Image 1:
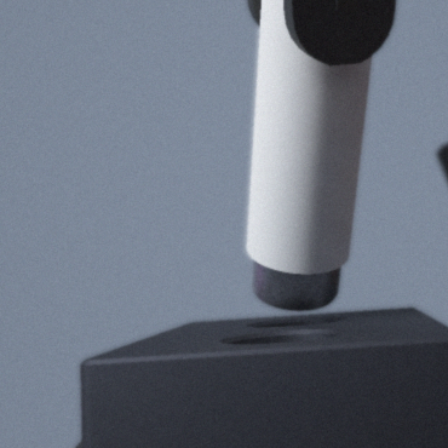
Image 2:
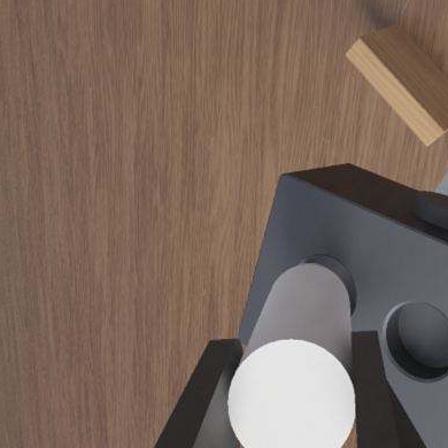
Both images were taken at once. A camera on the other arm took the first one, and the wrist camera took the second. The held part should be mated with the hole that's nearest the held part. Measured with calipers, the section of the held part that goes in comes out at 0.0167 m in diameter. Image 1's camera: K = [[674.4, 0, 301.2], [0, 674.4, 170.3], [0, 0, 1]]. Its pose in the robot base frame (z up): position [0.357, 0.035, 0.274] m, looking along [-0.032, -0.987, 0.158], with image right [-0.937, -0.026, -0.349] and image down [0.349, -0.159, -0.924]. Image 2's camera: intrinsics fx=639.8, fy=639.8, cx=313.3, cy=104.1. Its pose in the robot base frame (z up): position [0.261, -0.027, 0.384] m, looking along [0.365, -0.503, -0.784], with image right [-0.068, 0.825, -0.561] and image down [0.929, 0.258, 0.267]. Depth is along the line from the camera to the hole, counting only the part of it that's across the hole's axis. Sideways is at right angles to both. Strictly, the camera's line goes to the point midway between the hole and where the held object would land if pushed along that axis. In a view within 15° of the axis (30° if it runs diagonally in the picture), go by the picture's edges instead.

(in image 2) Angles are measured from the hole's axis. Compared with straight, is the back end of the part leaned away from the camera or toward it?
Toward the camera
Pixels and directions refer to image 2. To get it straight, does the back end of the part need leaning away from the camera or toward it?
Away from the camera
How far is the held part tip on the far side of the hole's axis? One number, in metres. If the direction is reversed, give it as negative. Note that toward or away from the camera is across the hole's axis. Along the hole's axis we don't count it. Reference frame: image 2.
0.0002
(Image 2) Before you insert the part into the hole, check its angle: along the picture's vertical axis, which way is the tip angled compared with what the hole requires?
Up
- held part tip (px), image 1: (294, 289)
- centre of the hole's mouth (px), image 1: (296, 321)
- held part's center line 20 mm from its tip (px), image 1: (303, 191)
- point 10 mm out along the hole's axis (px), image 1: (292, 268)
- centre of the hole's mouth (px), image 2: (323, 291)
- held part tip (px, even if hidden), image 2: (310, 296)
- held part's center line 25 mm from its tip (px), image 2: (305, 327)
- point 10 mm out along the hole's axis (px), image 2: (303, 301)
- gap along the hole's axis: 0.0059 m
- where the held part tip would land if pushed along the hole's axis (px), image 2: (322, 290)
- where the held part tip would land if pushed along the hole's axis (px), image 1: (296, 321)
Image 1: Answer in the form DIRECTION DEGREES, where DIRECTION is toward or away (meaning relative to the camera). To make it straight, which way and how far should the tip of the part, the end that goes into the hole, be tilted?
toward 27
